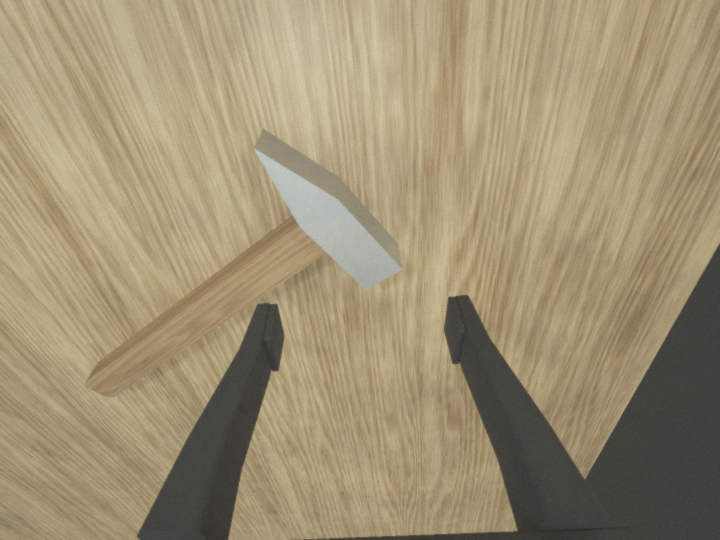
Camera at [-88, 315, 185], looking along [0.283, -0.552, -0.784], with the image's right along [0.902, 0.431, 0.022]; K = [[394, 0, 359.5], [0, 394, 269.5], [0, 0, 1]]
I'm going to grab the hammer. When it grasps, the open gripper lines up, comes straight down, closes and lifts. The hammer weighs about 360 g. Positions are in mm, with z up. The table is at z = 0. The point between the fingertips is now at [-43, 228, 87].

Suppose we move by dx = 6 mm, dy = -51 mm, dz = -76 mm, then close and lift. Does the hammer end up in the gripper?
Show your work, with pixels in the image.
Open fingertips: [281, 284] and [380, 280]
Their height above the table: 12 mm
Way in: a finger hits the hammer at [275, 287].
Answer: No

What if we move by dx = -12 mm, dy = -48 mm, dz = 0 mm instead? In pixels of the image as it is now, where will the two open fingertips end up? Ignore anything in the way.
[214, 387] and [355, 381]

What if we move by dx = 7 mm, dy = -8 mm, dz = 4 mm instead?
[291, 349] and [452, 343]

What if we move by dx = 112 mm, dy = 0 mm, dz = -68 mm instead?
[488, 290] and [589, 286]
